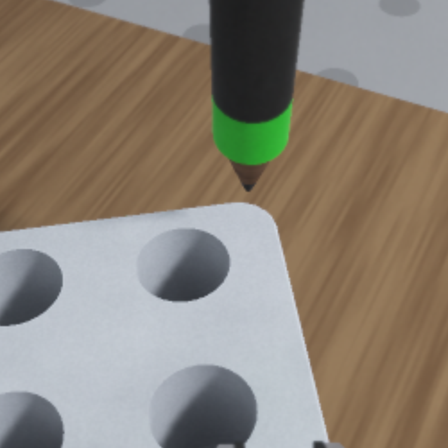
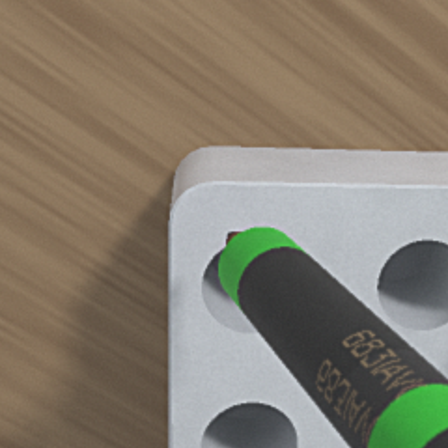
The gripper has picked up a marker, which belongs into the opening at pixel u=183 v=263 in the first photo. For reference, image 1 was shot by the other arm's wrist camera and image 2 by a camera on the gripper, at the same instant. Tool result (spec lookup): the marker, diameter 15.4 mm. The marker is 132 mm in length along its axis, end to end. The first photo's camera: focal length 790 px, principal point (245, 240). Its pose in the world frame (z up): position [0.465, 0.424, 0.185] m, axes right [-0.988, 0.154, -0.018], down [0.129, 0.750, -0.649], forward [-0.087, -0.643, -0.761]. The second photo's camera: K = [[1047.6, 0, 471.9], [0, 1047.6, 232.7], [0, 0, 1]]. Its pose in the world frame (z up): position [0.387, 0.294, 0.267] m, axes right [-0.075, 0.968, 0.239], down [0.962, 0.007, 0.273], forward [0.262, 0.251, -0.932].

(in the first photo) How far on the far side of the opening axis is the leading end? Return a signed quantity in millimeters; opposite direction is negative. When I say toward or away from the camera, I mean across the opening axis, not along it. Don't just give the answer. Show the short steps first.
The first photo: leading end at (248, 188), opening at (183, 263)
The second photo: leading end at (230, 235), opening at (253, 286)
Let g be the gap along the axis, d the offset away from the first photo's camera, and s the offset to the right in the first photo
s ≈ 16.3 mm
In the first photo it looks 15.0 mm out along the axis: 0.63 g + 0.77 d - 0.05 s = 15.0
In the second photo it looks -3.0 mm across the axis (right is positive): -0.98 d + 0.22 s = -3.0
Solving: g = 16.9 mm, d = 6.7 mm
Answer: 6.7

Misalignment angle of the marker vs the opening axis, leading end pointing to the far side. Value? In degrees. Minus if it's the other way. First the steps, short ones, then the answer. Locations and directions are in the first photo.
If it were straight, the marker would be seen about 44° from end-on
It's seen about 32° from end-on
Its tail end leans 44 - 32 = 12° to the near side, so its leading end points to the far side
Answer: 12
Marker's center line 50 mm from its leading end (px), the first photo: (255, 35)
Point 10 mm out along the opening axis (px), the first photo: (179, 236)
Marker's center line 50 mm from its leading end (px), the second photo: (307, 316)
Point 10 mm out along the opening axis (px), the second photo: (255, 301)
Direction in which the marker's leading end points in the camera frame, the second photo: [-0.45, -0.26, 0.85]
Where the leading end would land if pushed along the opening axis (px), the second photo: (228, 214)
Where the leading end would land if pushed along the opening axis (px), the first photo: (249, 237)

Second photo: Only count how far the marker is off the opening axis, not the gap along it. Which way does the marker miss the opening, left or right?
left

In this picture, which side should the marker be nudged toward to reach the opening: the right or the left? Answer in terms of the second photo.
It should be nudged toward the right.

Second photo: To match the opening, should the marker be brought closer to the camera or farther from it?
Farther

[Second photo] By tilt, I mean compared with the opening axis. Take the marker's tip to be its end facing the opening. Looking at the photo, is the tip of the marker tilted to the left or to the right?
To the left.

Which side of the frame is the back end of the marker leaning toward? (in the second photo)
Right
